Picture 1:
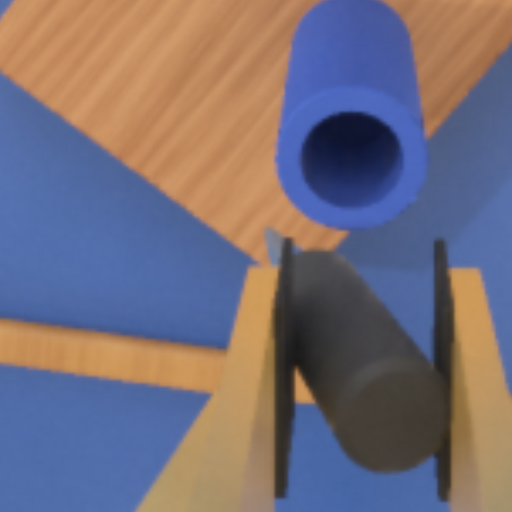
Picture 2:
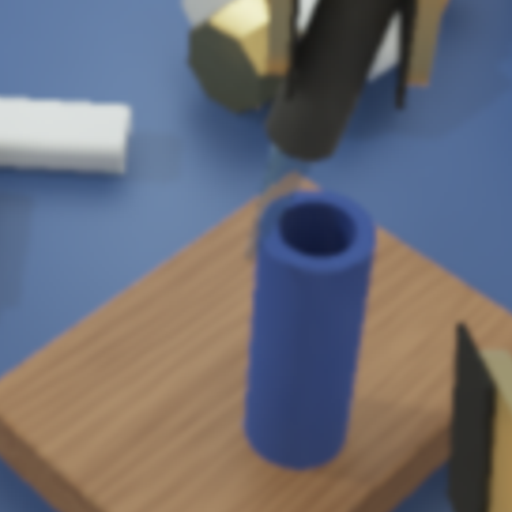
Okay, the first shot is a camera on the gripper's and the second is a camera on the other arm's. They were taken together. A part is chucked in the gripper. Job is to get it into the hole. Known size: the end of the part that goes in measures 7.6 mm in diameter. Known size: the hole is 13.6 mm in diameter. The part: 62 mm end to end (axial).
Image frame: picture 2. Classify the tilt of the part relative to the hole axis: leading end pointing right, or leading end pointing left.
Left
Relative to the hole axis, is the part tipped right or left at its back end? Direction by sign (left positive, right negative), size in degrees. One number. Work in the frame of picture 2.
-14
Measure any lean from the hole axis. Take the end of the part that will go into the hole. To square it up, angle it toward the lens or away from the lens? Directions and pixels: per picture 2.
Away from the lens
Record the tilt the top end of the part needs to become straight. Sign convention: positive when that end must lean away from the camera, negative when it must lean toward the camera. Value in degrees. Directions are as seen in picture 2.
-5°
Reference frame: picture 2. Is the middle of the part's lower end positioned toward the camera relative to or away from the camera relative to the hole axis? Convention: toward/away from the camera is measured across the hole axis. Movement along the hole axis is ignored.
Toward
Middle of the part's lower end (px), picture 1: (269, 232)
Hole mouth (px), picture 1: (351, 160)
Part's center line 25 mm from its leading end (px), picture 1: (310, 292)
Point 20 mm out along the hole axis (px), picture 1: (351, 215)
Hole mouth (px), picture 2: (317, 228)
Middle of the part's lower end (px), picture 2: (249, 258)
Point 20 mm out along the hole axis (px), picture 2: (327, 141)
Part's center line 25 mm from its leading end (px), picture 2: (297, 144)
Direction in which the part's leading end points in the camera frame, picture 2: [-0.25, 0.76, 0.60]
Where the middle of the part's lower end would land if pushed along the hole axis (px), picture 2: (249, 263)
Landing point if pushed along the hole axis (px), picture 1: (269, 228)
